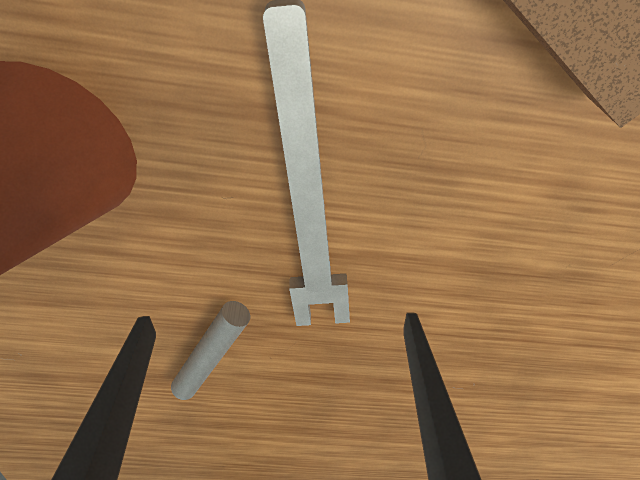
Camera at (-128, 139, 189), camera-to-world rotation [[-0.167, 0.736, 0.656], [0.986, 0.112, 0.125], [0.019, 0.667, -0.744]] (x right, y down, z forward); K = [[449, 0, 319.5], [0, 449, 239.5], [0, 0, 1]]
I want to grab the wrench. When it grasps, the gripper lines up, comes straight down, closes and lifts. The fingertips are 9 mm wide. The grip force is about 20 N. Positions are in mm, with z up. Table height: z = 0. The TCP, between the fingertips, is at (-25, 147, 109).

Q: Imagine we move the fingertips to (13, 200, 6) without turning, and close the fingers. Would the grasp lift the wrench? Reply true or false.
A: false

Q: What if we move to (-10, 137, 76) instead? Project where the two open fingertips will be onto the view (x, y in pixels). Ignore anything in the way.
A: (151, 274) and (352, 271)

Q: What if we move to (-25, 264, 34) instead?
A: (471, 212) and (632, 210)

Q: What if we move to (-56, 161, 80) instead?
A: (220, 182) and (466, 180)

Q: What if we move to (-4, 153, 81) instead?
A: (194, 299) and (392, 296)

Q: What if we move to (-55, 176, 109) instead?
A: (263, 260) and (550, 256)

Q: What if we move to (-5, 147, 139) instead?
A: (129, 461) and (401, 456)

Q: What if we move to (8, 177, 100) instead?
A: (254, 368) and (455, 365)

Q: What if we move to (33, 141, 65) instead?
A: (175, 321) and (338, 319)
